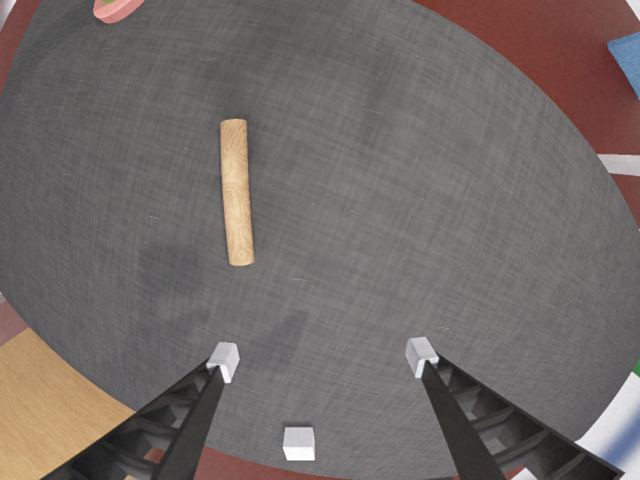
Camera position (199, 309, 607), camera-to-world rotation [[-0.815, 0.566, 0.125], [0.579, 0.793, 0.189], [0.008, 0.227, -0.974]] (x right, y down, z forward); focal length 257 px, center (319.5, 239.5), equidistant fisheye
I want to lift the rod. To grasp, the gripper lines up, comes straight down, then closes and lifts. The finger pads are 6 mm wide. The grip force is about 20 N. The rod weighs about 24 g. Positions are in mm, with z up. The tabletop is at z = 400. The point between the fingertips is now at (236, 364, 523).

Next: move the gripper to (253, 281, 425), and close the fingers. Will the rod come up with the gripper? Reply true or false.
false
